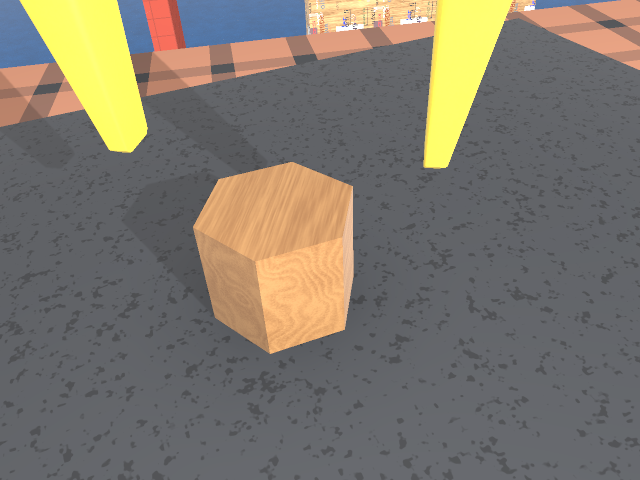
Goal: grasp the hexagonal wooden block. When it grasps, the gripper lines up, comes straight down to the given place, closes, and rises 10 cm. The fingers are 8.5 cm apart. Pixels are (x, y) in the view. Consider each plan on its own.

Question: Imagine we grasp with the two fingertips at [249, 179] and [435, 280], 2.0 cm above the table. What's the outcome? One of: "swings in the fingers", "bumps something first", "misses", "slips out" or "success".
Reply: slips out

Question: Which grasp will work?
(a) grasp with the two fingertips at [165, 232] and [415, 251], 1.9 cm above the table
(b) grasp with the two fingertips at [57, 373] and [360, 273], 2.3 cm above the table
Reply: (a)

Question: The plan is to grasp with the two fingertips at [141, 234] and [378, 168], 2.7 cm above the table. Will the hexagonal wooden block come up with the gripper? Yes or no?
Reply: No
